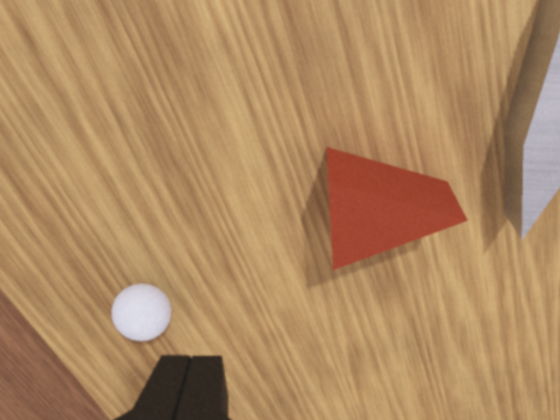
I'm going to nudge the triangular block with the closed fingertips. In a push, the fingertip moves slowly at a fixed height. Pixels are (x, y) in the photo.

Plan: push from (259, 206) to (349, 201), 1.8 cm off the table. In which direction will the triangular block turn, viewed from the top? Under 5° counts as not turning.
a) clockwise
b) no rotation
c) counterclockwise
b
